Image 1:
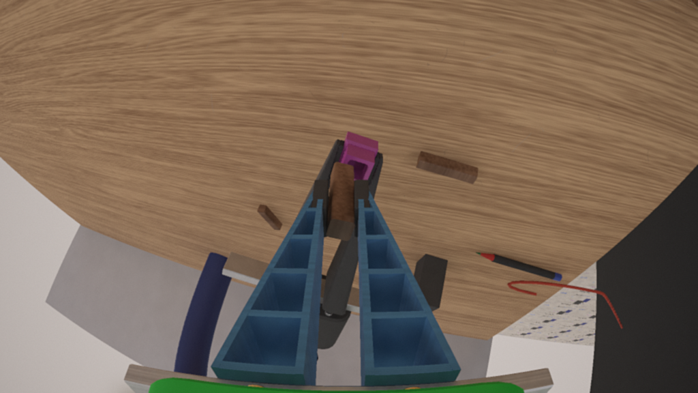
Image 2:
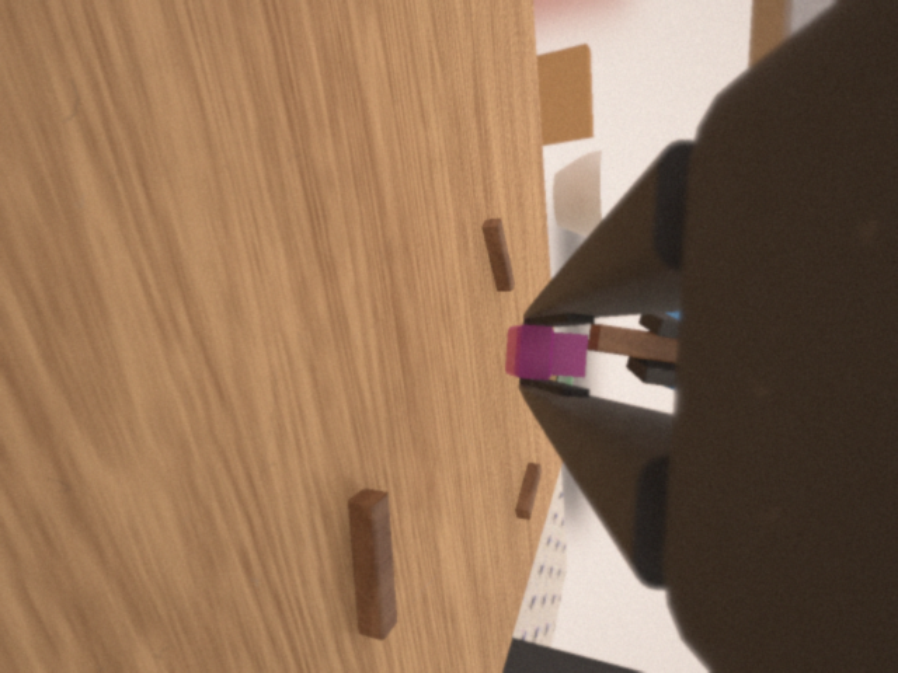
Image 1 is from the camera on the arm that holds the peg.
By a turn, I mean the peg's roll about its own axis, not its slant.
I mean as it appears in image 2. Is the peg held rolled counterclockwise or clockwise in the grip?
Counterclockwise

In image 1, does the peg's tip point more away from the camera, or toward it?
Away
